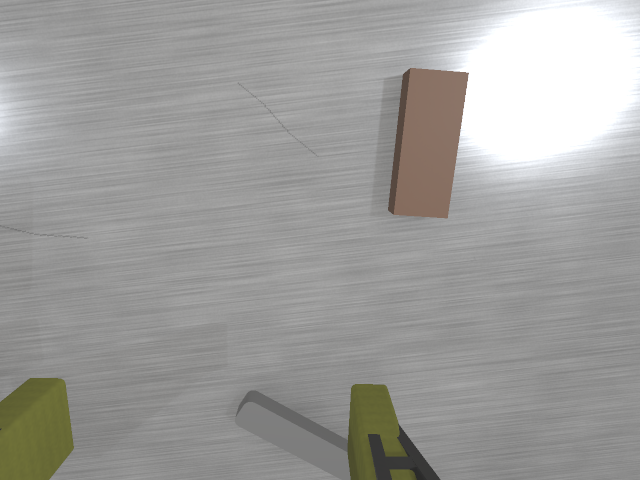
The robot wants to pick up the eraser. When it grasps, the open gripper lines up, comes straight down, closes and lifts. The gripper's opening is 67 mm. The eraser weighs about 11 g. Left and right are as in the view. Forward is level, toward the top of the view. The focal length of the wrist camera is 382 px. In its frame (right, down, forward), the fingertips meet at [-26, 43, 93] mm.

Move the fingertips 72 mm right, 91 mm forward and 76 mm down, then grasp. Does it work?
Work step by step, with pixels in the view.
Open fingertips: [347, 72] and [518, 79]
Their height above the table: 3 mm
Way in: clear.
The fingers overlap it by 9 mm from their tips.
Width at the pads: 21 mm
Once gripped, the pads press on it head-on.
Weight: about 11 g
Center of mass: [425, 146], 24 mm horizontally from the middle of where it's gripped
The pads can hold that.
Answer: Yes

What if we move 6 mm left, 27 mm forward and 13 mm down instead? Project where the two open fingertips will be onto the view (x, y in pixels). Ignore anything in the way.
[64, 290] and [324, 297]

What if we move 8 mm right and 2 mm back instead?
[106, 422] and [381, 427]

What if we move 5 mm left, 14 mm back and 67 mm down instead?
[161, 337] and [320, 340]

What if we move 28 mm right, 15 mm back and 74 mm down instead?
[244, 330] and [396, 333]

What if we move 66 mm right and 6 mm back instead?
[343, 431] and [608, 435]

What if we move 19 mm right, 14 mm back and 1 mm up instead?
[154, 466] and [423, 470]
